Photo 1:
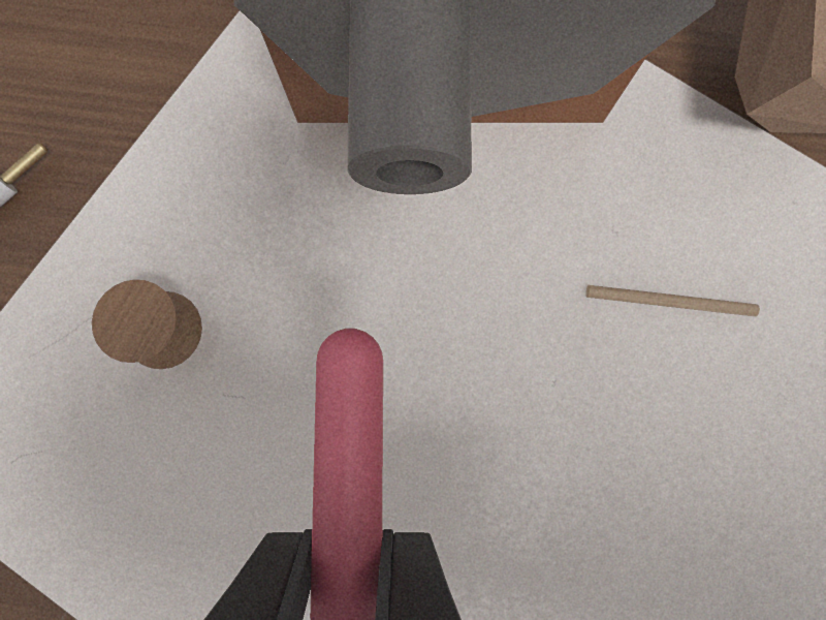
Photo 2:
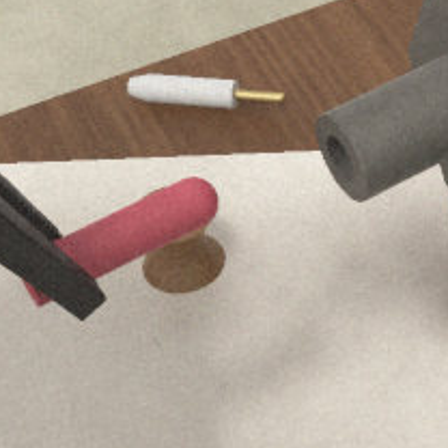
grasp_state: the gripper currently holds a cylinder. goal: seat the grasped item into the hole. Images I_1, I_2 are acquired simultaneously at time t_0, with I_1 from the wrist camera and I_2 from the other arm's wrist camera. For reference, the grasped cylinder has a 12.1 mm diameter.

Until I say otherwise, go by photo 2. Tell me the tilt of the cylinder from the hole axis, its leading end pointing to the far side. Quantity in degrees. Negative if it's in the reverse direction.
0
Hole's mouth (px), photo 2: (340, 159)

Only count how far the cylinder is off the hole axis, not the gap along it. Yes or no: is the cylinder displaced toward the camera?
No

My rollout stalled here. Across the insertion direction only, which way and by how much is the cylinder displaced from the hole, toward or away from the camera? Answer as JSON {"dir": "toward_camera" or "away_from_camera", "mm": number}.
{"dir": "away_from_camera", "mm": 9}
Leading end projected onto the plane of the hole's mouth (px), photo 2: (318, 141)
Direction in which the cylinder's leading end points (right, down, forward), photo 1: [0.00, -0.99, 0.16]
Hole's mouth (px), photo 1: (409, 173)
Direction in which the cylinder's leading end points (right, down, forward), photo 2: [0.84, -0.44, 0.32]
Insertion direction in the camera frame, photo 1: [0.00, -0.99, 0.16]
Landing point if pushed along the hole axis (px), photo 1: (353, 178)
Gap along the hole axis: 29 mm
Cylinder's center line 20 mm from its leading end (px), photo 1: (348, 441)
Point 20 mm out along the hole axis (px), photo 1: (409, 279)
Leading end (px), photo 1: (350, 328)
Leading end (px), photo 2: (215, 191)
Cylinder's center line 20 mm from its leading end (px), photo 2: (140, 228)
